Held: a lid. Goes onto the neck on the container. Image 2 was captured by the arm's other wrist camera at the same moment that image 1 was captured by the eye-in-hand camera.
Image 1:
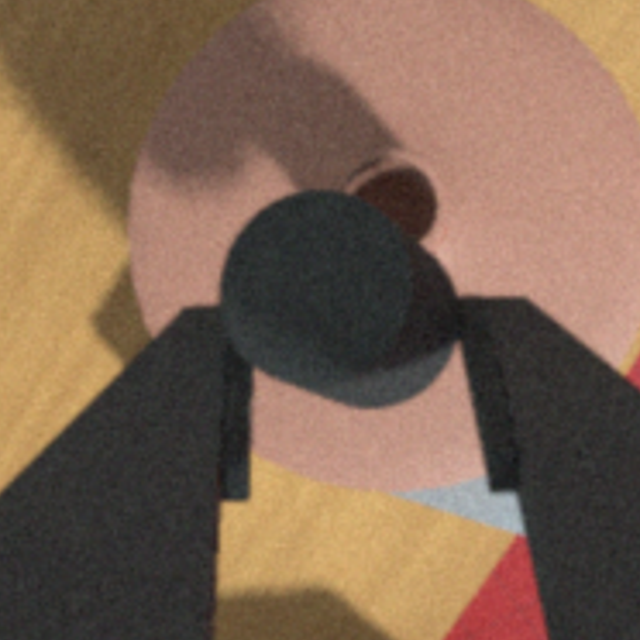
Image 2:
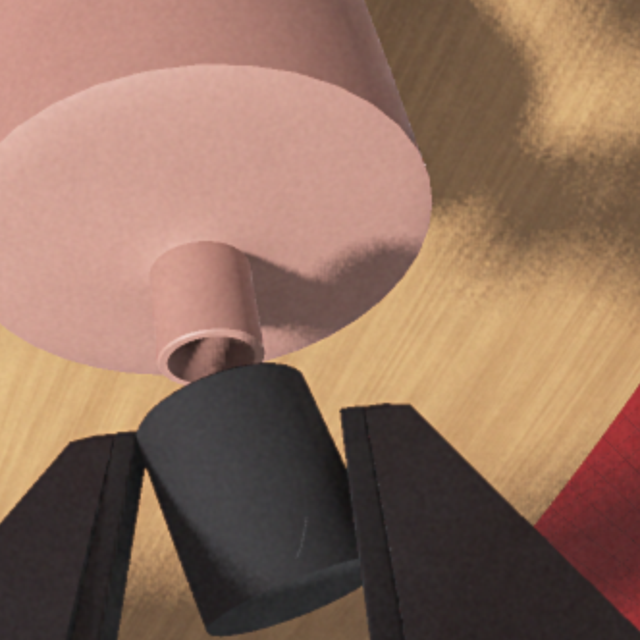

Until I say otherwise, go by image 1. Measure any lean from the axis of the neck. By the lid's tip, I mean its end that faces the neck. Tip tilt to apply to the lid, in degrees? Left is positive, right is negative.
+13°
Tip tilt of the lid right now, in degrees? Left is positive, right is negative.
-13°
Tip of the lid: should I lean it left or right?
Left.
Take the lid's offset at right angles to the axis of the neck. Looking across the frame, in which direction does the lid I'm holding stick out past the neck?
To the left.
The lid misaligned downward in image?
Yes
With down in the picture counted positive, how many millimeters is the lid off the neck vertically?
13 mm
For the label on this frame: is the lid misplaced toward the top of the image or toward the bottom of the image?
Bottom
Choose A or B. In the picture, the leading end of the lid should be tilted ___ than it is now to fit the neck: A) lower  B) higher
B
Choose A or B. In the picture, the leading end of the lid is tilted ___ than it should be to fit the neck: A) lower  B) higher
A
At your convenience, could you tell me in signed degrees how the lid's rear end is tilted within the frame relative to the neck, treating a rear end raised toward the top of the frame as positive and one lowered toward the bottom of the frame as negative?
+5°
